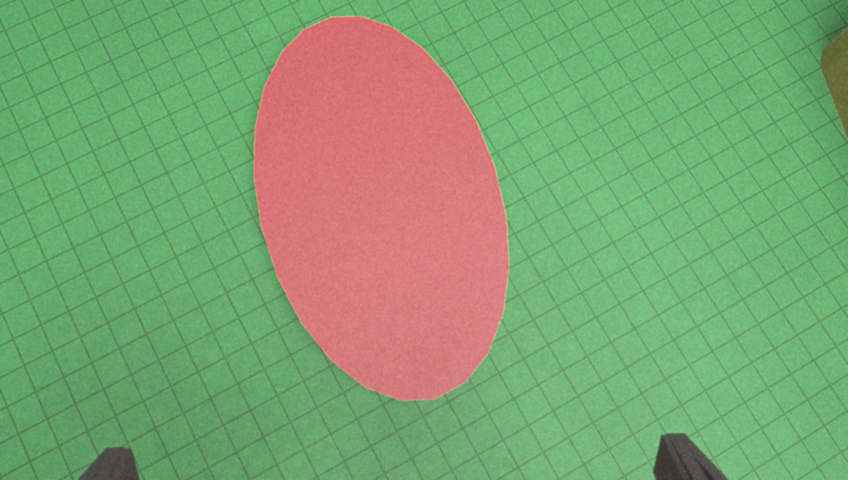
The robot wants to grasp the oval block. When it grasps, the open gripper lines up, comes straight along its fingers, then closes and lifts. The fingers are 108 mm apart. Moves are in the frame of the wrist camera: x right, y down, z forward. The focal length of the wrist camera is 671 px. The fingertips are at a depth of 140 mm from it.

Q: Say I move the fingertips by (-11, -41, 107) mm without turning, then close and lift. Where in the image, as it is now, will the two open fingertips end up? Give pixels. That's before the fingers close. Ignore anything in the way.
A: (233, 254) and (527, 250)

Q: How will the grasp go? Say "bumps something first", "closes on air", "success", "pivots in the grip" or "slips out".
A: success

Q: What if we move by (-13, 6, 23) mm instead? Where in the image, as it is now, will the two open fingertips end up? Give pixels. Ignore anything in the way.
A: (121, 459) and (569, 448)

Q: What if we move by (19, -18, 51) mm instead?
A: (280, 341) and (659, 334)
